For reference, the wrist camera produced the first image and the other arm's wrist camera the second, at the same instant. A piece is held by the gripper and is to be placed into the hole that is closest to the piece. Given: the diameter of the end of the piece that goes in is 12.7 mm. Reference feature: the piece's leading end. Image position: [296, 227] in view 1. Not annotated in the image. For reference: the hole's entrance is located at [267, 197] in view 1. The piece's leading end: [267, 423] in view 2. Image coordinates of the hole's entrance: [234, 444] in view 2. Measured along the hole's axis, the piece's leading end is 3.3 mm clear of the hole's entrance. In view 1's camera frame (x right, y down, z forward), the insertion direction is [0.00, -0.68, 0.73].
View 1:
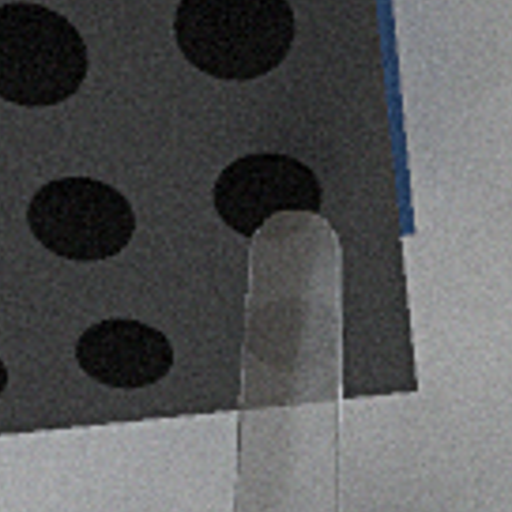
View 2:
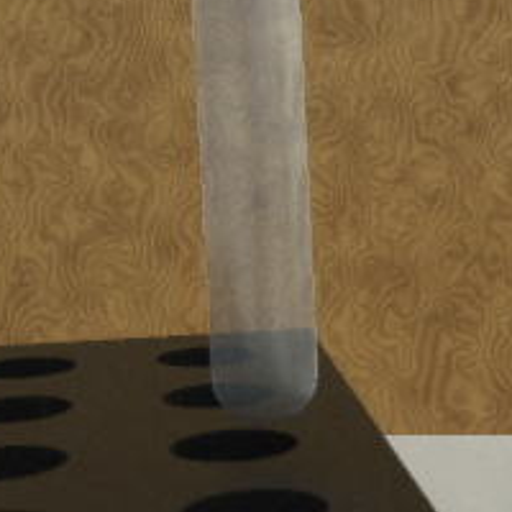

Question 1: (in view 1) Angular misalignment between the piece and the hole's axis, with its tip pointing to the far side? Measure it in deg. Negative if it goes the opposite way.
-1
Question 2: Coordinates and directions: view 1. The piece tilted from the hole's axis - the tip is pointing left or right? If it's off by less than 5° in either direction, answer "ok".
ok
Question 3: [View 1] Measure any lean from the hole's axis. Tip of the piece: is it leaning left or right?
Right.
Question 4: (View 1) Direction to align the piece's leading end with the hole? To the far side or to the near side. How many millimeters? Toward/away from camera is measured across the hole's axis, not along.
near side, 3 mm
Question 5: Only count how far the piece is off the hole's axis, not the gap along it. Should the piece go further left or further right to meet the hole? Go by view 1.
left
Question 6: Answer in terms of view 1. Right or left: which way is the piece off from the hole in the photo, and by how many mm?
Right, 4 mm
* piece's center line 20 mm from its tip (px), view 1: [293, 322]
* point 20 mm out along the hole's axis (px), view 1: [266, 288]
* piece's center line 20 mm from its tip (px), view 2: [259, 261]
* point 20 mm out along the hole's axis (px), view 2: [232, 284]
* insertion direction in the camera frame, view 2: [0.01, 1.00, 0.04]
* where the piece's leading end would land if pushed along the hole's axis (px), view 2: [268, 449]
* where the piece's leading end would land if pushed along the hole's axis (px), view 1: [296, 213]
